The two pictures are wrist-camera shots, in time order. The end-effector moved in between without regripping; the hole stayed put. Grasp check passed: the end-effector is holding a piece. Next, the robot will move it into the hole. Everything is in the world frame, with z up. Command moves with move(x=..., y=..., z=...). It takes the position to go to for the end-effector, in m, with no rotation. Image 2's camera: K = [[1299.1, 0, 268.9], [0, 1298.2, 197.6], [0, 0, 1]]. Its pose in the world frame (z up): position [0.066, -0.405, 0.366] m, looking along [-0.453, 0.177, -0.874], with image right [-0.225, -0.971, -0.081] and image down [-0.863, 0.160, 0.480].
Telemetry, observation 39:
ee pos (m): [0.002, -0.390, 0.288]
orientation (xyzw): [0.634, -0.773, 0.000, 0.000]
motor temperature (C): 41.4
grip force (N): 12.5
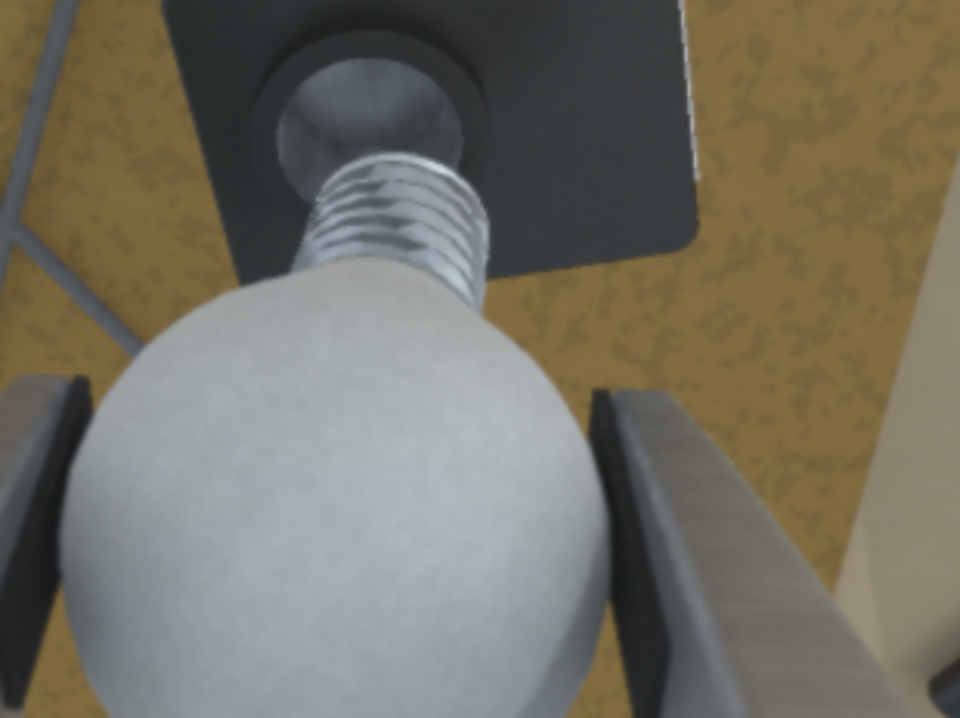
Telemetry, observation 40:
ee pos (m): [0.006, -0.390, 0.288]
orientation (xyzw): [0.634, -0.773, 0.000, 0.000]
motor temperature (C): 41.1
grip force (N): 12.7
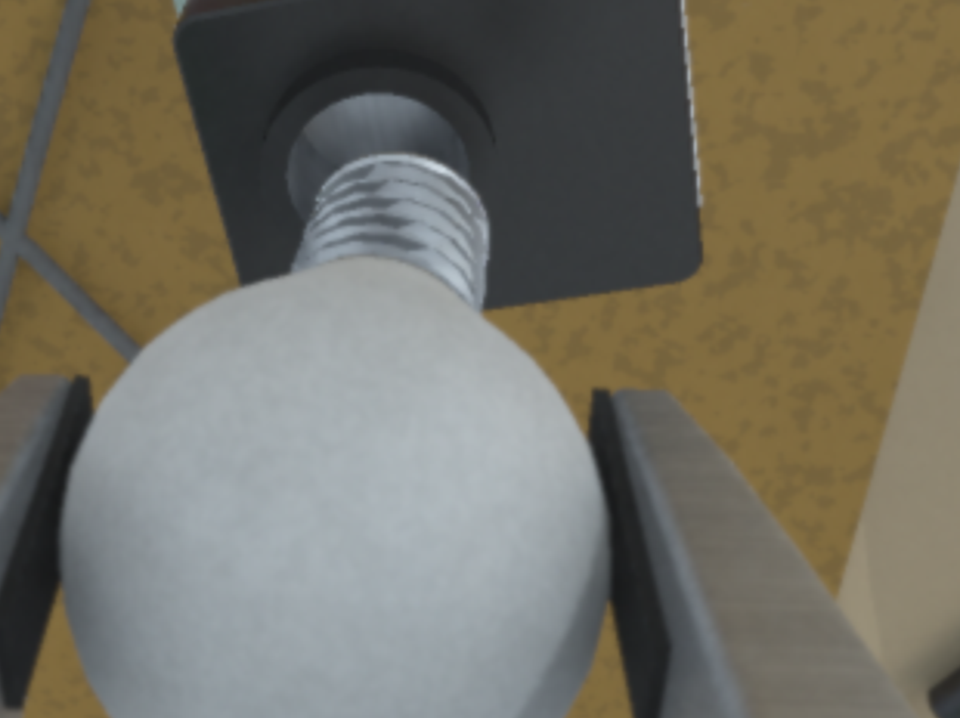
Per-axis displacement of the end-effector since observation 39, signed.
[0.004, 0.000, 0.000]
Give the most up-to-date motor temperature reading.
41.1 C
